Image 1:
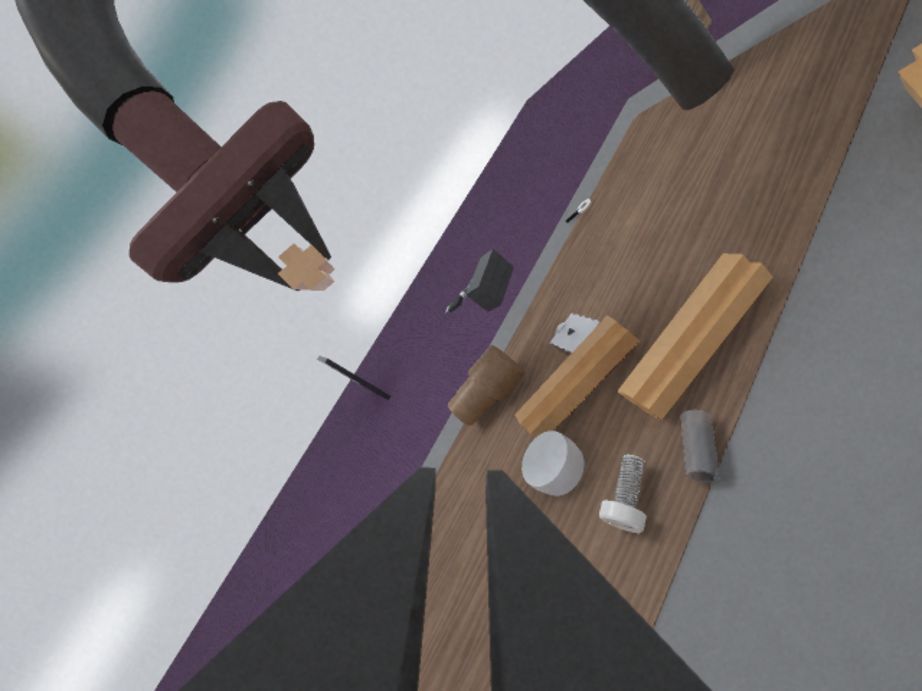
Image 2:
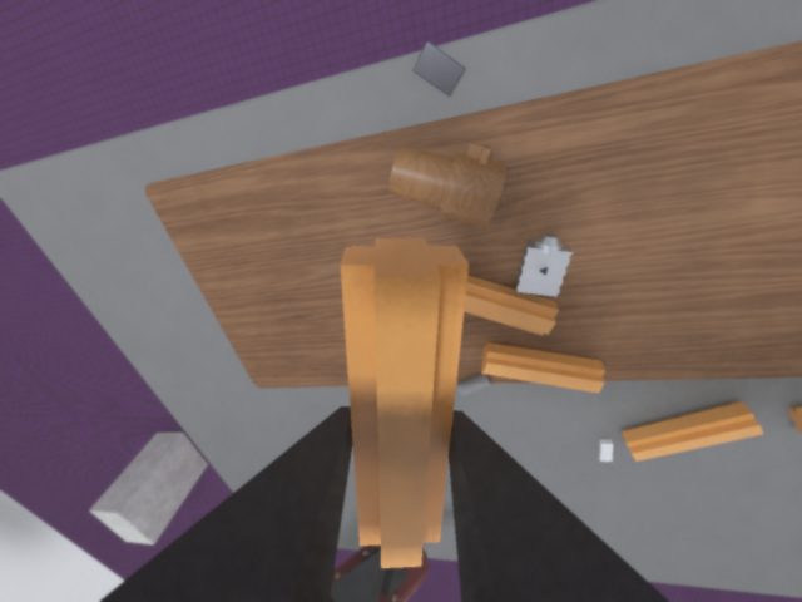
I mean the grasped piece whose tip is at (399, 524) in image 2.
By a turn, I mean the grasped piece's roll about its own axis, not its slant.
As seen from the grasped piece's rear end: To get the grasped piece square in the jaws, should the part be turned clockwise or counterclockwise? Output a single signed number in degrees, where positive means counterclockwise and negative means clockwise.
-5
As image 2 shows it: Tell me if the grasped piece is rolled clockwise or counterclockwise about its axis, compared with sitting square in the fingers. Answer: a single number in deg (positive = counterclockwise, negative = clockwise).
+5
